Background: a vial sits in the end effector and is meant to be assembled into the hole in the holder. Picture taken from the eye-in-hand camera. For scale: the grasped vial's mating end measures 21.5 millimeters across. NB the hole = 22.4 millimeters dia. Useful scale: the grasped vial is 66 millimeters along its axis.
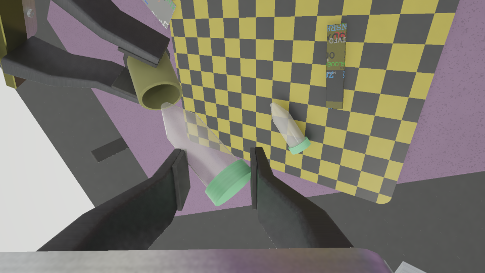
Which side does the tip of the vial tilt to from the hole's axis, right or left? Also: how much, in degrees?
Left, 16.7 degrees
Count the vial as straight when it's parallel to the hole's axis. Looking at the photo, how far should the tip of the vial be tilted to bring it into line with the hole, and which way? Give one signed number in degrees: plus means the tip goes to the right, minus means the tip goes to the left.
16.7°
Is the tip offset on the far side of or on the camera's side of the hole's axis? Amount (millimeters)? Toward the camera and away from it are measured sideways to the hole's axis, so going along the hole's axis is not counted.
Far side, 2.9 mm
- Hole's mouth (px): [161, 97]
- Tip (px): [164, 105]
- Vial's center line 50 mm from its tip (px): [216, 166]
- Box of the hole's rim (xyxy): [142, 84, 179, 108]
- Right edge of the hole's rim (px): [179, 91]
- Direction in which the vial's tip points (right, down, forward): [-0.65, -0.69, 0.32]
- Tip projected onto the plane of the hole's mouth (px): [162, 99]
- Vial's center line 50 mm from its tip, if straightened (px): [192, 180]
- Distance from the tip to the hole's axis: 2.9 mm
